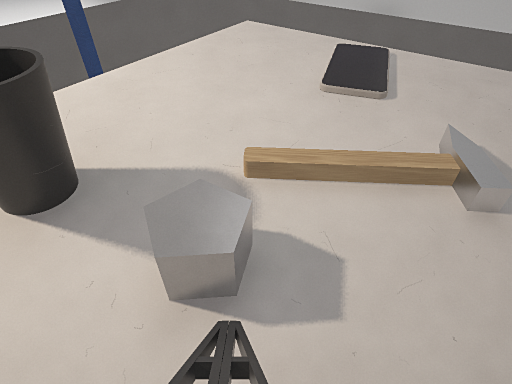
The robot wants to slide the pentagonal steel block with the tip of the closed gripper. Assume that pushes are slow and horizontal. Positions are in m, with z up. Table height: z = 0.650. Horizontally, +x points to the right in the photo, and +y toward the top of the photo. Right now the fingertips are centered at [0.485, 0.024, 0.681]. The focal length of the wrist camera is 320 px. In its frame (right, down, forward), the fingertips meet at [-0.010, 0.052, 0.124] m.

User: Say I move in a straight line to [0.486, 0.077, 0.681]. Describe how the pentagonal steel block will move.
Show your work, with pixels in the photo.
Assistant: The push goes from [229, 325] to [238, 224].
In the photo, it goes mostly up.
The center of mass is at [201, 239]. Projected to the push's height, it's at [198, 223].
The push's line passes right of the center of mass.
Pushing up, right of the center of mass, turns it counterclockwise.
Answer: It slides, and turns counterclockwise by about 30° (seen from above).

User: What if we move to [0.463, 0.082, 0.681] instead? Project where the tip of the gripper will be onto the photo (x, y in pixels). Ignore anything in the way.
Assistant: [194, 216]

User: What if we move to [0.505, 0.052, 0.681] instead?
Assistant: [277, 265]

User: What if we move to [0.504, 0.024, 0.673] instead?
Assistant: [276, 334]

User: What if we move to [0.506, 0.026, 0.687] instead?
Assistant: [284, 312]

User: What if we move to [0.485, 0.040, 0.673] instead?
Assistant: [232, 298]

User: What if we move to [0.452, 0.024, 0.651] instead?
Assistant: [158, 357]
